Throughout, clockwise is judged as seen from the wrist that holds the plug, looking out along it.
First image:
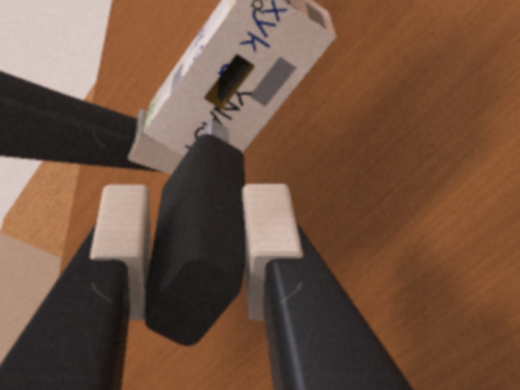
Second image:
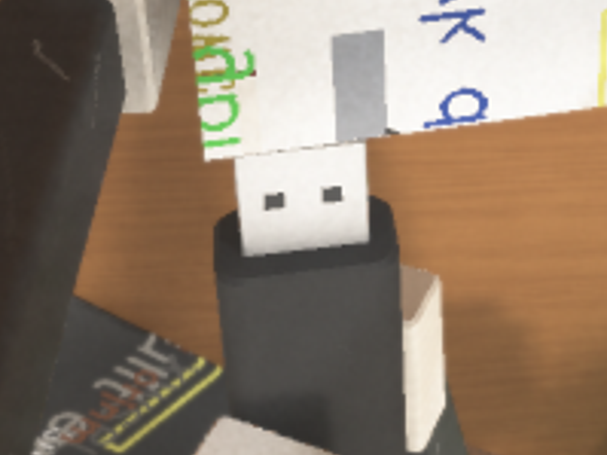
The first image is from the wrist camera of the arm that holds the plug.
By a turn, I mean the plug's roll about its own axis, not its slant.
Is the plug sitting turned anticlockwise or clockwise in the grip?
Clockwise
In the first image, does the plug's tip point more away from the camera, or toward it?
Away
